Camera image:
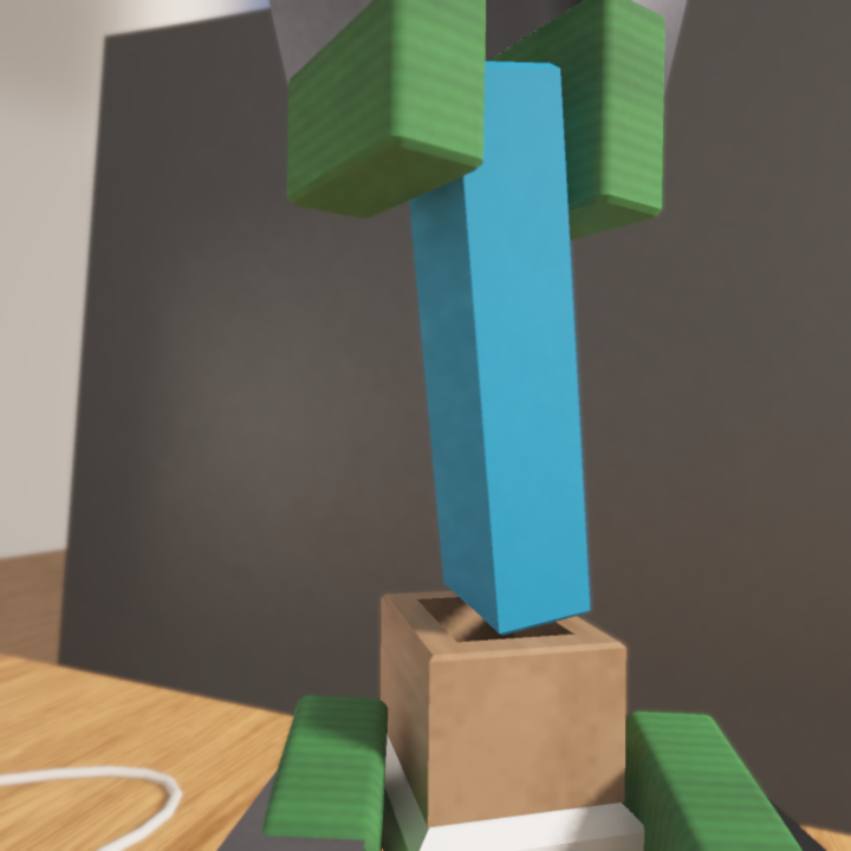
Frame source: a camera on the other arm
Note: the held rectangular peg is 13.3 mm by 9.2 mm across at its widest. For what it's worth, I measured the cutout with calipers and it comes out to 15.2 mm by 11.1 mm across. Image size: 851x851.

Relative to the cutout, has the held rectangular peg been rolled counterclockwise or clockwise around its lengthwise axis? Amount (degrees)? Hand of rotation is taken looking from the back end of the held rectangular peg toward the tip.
counterclockwise, 6°

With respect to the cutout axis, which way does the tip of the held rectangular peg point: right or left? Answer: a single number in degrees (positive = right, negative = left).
5

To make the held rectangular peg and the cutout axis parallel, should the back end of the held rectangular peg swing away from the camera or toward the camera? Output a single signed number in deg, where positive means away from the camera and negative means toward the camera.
10

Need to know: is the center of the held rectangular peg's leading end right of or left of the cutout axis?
right

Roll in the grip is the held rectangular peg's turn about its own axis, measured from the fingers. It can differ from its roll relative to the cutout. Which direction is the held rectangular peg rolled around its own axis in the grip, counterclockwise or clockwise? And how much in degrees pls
clockwise, 15°
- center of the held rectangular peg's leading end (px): (512, 600)
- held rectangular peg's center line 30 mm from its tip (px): (489, 291)
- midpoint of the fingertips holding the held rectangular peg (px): (477, 210)
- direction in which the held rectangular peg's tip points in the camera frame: [0.09, 0.98, 0.16]
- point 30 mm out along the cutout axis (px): (492, 310)
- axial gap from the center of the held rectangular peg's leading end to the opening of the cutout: 1.5 mm
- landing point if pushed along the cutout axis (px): (512, 615)
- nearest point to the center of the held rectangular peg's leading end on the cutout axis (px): (489, 600)
